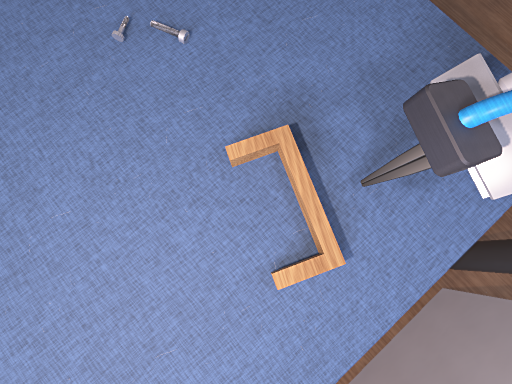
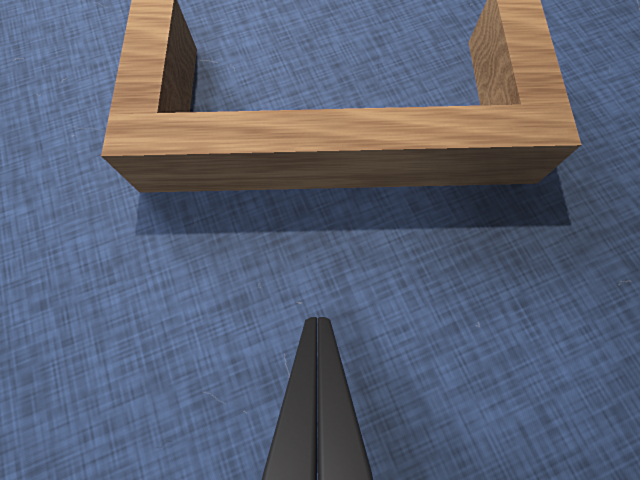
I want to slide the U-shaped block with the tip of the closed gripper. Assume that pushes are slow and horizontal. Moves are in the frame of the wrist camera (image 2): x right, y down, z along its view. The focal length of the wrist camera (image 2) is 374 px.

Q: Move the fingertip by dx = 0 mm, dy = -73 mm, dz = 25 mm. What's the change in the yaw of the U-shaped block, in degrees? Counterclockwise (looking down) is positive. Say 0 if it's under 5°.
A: -8

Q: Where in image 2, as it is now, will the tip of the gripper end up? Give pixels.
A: (317, 118)

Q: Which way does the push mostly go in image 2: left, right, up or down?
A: up

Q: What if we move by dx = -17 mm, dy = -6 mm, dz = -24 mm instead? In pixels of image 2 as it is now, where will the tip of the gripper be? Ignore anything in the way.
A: (249, 317)
